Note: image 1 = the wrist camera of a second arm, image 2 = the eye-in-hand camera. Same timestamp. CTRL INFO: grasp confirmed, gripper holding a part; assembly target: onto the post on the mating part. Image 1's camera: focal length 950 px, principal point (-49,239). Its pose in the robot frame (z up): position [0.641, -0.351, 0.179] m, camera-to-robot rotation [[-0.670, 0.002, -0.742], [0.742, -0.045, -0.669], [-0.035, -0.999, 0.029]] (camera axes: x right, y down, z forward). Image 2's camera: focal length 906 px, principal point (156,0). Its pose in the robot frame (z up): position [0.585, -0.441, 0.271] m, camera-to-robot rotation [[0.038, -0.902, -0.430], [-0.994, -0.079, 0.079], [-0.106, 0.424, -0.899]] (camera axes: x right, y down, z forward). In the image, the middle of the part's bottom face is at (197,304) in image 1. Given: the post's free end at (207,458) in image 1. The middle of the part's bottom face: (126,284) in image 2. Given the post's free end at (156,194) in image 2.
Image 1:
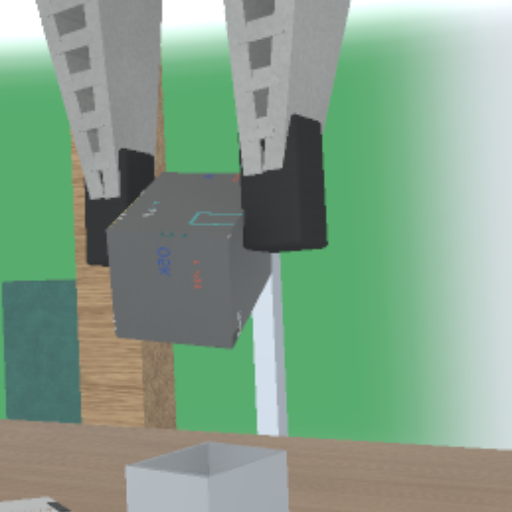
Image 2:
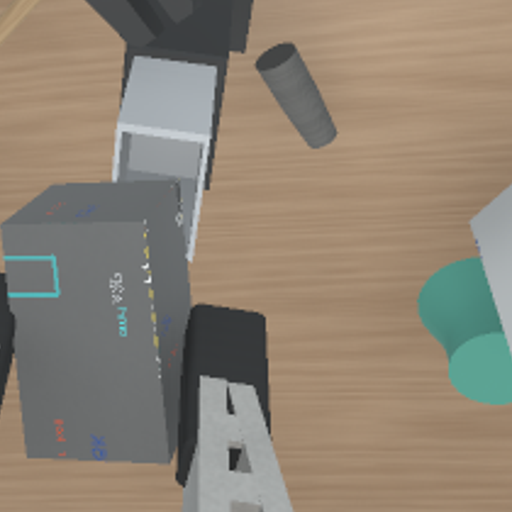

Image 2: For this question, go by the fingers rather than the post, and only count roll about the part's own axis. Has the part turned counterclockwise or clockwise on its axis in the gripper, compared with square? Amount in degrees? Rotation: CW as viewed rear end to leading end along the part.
Counterclockwise, 15 deg

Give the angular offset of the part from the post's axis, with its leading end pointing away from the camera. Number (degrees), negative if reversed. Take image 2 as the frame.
19

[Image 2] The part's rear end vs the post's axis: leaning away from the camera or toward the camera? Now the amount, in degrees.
Toward, 19 deg

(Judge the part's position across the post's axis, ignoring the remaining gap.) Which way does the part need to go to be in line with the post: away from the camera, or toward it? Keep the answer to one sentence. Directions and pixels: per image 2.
It needs to go away from the camera.

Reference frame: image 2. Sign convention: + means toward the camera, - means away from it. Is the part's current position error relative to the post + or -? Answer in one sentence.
The error is +.

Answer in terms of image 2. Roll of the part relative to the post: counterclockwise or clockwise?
Counterclockwise

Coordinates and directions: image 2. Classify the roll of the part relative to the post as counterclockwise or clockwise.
Counterclockwise
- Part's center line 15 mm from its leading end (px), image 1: (192,223)
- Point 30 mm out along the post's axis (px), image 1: (200,288)
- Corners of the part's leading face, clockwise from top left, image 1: (168,268), (271,274), (232,350), (115,338)
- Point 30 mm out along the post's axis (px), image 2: (134,322)
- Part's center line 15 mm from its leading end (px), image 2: (94,328)
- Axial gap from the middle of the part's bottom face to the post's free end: 27.3 mm
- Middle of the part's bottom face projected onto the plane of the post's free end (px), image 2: (147,172)
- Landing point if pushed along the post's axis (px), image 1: (204,463)

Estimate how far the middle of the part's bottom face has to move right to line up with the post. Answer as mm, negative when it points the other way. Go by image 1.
0.7

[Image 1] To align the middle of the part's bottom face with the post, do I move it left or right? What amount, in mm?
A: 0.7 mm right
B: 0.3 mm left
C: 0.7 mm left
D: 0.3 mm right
A
